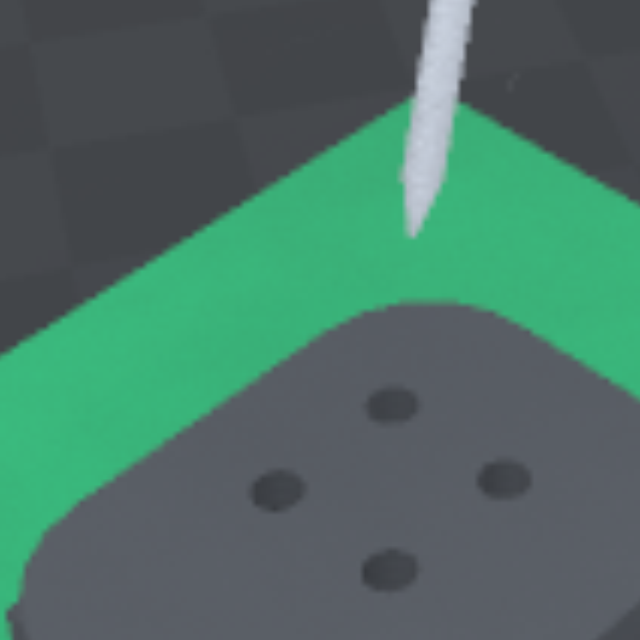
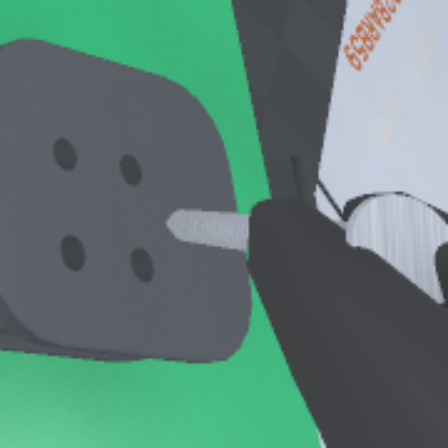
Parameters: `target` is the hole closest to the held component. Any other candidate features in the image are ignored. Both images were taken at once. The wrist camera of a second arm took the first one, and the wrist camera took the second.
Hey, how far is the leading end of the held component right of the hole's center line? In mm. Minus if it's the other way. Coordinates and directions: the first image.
3

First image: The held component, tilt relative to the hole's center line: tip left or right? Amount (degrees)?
Left, 13°

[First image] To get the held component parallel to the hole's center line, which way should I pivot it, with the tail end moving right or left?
Left

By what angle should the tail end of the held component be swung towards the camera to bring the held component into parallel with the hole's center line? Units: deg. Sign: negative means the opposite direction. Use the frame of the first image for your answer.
29
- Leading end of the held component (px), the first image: (412, 237)
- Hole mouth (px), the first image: (392, 405)
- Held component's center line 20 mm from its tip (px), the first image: (446, 32)
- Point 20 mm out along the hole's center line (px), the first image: (382, 257)
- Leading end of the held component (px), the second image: (168, 223)
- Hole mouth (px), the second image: (72, 252)
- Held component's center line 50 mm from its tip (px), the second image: (378, 247)
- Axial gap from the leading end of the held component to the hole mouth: 22 mm
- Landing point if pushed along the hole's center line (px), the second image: (60, 238)
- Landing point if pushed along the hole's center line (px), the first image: (422, 401)
